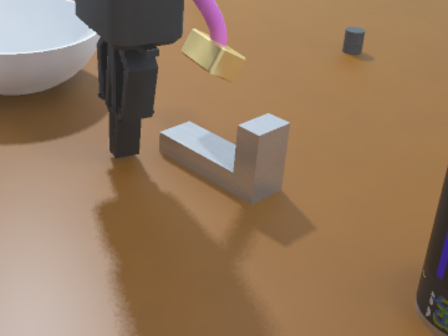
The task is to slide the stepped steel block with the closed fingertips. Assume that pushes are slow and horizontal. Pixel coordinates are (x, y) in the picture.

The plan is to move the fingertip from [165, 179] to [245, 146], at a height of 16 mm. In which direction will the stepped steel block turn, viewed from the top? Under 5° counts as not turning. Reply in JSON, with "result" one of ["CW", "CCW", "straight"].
{"result": "CW"}
